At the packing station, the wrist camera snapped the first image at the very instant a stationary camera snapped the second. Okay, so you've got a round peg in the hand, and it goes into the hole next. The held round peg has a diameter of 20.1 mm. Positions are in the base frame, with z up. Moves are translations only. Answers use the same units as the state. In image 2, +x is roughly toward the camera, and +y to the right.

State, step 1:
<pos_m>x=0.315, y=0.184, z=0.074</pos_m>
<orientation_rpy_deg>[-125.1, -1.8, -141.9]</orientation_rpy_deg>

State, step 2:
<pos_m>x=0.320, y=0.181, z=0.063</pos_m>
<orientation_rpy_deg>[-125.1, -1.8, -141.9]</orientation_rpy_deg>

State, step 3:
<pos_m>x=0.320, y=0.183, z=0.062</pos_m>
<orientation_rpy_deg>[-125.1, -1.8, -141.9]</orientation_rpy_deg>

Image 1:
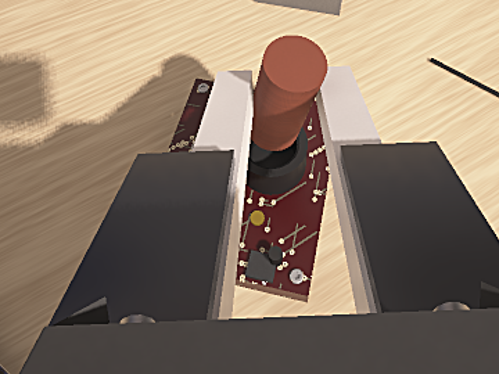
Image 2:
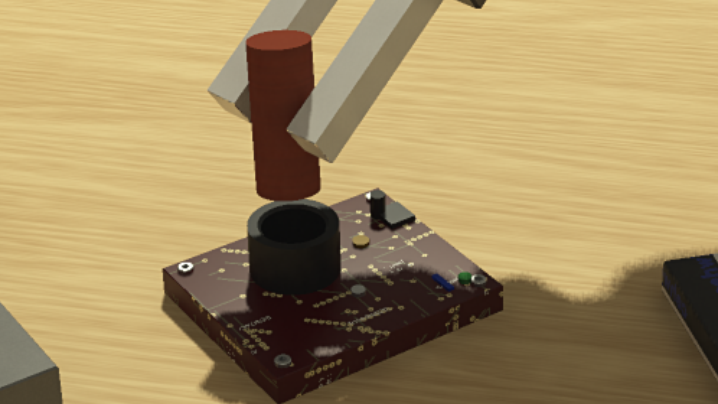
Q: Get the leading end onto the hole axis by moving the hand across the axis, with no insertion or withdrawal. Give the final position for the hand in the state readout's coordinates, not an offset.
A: x=0.320, y=0.184, z=0.062

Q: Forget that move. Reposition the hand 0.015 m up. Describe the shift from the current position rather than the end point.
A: x=0.000, y=0.000, z=0.015
